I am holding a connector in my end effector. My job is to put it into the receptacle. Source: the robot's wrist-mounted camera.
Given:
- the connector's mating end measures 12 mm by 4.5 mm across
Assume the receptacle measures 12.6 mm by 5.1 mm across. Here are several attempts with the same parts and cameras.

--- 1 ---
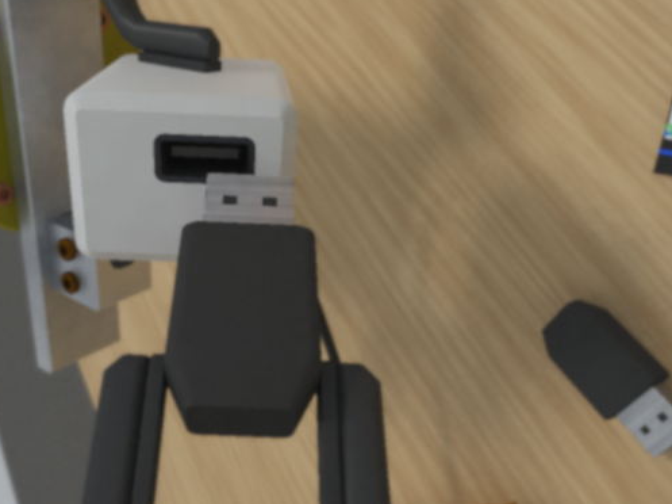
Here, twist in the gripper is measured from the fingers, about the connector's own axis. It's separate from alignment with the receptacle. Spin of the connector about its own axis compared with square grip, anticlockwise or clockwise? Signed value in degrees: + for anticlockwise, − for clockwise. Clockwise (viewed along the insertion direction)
0.0
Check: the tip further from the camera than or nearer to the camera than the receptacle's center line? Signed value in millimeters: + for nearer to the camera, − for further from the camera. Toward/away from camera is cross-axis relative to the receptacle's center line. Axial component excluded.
-2.0
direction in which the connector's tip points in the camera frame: [0.02, -0.76, 0.65]

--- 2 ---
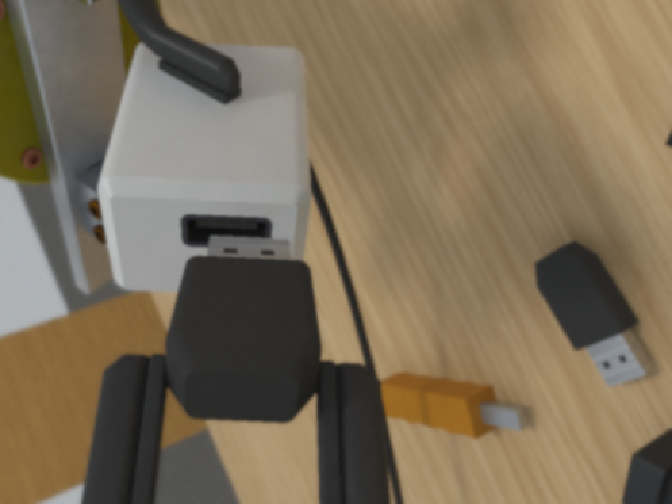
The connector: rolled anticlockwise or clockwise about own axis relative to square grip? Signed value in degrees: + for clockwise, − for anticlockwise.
0.1
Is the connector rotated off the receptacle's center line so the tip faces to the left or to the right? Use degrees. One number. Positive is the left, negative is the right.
-0.9
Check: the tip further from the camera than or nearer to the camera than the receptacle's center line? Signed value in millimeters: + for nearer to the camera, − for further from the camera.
2.2
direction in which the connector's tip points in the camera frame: [0.01, -0.47, 0.88]

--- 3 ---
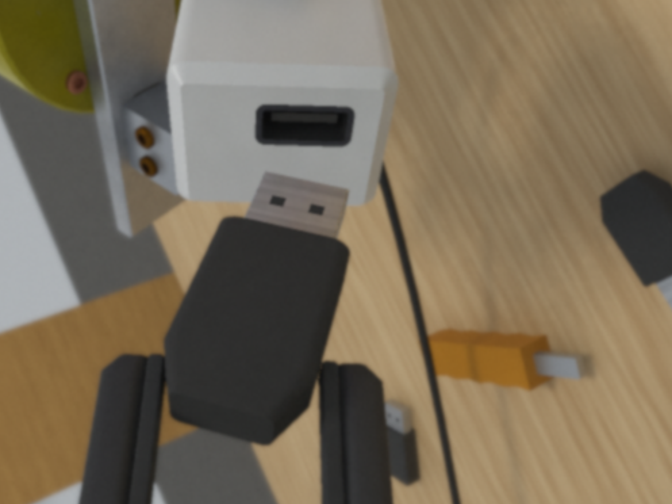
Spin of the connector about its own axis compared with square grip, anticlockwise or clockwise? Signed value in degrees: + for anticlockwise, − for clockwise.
0.0
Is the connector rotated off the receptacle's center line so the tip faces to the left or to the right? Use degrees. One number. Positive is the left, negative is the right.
-14.9
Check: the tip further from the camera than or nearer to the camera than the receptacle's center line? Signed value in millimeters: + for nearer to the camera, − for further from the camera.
-2.5
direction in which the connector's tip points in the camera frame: [0.28, -0.73, 0.62]

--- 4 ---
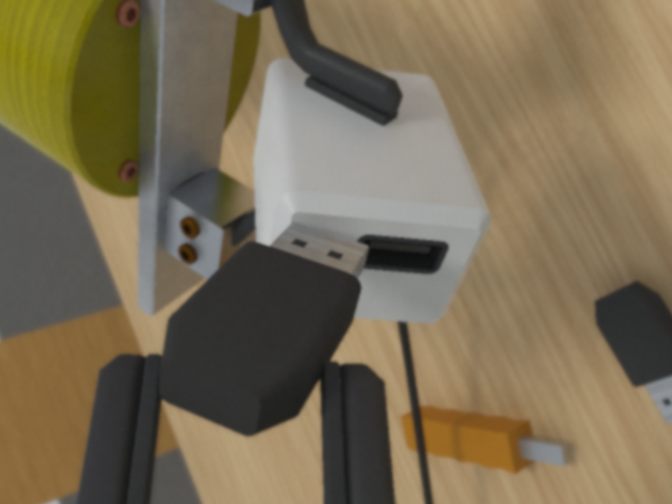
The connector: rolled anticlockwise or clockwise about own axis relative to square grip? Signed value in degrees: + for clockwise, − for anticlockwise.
5.5
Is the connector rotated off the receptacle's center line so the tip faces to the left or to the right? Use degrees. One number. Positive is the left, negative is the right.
-20.4
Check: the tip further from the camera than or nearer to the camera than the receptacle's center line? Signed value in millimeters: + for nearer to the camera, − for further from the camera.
7.7
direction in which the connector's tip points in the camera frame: [0.41, -0.48, 0.77]

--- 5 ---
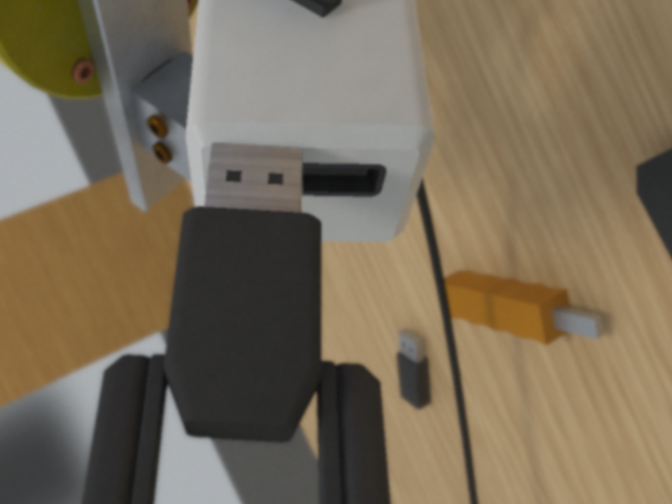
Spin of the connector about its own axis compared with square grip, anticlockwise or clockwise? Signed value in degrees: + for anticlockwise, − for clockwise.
0.0
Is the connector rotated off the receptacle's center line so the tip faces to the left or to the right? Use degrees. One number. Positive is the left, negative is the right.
-1.5
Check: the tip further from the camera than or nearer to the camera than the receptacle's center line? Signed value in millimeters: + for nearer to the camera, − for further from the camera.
5.8
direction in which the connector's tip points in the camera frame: [0.05, -0.88, 0.48]

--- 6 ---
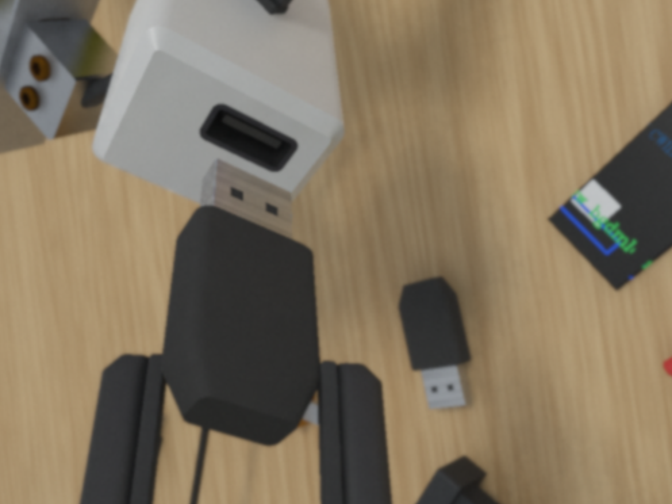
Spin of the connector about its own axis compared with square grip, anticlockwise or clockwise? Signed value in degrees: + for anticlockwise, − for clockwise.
-27.5
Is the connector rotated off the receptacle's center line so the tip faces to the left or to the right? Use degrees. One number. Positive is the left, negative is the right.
0.4
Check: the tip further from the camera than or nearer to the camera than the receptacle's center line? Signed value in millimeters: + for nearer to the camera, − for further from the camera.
0.0
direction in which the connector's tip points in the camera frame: [0.01, -0.76, 0.64]

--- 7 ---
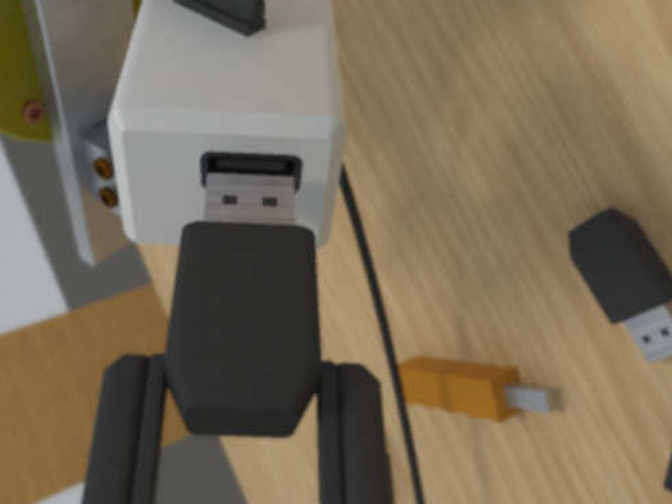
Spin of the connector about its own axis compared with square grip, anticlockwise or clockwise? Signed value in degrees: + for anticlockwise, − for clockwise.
0.0
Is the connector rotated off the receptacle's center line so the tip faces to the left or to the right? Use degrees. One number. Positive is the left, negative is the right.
0.0
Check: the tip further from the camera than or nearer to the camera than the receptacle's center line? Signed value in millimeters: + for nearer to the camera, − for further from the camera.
0.0
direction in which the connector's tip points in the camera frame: [0.02, -0.76, 0.65]

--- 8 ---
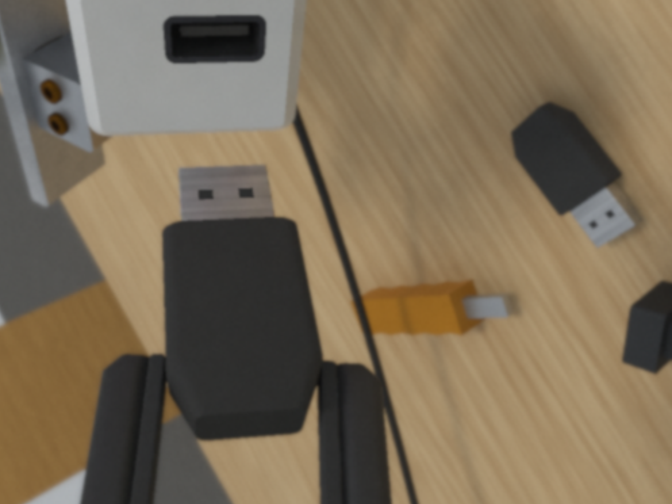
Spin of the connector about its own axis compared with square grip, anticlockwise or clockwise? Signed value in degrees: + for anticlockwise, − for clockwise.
-0.4
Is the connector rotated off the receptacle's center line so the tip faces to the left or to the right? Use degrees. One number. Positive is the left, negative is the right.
-0.6
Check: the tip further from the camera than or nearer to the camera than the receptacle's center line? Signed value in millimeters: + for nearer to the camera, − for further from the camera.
-10.7
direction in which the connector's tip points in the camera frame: [-0.11, -0.79, 0.60]
